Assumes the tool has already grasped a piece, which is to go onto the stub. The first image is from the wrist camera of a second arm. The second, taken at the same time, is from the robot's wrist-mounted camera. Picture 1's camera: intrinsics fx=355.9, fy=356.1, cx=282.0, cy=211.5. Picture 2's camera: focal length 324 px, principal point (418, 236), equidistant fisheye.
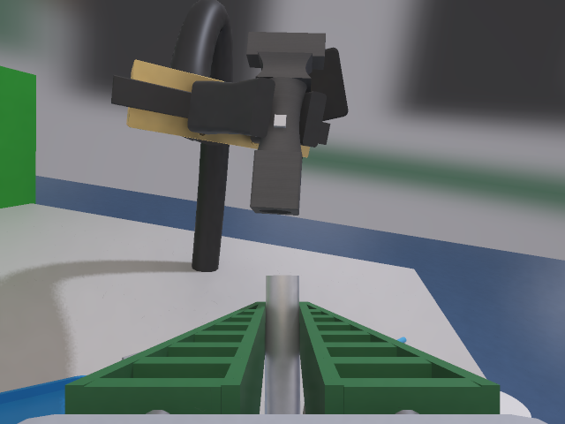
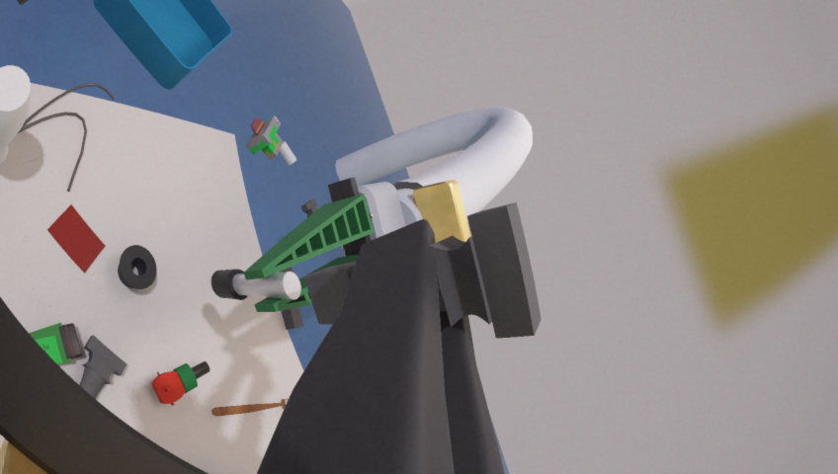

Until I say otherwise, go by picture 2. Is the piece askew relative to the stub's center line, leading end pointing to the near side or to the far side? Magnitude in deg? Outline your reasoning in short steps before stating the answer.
If it were straight, the piece would be seen about 38° from end-on
It's seen about 40° from end-on
Its rear end leans 40 - 38 = 2° to the far side, so its leading end points to the near side
=> 2° to the near side
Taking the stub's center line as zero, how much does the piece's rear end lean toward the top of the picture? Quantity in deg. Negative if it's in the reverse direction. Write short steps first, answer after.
Leading end at (325, 294)
50 mm back along its center line: (437, 281)
If it were straight, that would be at (435, 296)
The difference has a component of 14.6 px toward the top of the picture
At about 3.49 px/mm, that's 14.6 / 3.49 = 4.2 mm
Its rear end leans asin(4.2 / 50) = 5° that way, so its leading end points toward the bottom of the picture
=> 5
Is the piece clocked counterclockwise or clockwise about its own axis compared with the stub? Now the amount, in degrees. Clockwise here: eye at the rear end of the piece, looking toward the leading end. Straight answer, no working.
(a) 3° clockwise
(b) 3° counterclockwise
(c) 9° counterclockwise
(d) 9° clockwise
a
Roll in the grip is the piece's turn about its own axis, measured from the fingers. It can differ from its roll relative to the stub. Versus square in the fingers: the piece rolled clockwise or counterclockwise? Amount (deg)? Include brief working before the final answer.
Across its leading end, its midline runs from (318, 270) to (332, 317)
Square in the fingers, that would run from (310, 277) to (339, 310)
So it's rolled about 30° clockwise
=> 30° clockwise
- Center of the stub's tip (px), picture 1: (282, 275)
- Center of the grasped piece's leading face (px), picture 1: (275, 211)
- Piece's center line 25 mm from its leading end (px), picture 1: (279, 152)
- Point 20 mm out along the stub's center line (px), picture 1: (282, 224)
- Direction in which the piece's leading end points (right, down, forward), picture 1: [-0.07, 0.99, -0.15]
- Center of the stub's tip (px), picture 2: (292, 285)
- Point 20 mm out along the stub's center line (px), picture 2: (318, 285)
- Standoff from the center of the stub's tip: 25.7 mm
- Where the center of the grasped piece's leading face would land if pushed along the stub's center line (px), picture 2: (290, 293)
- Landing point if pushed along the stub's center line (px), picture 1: (275, 275)
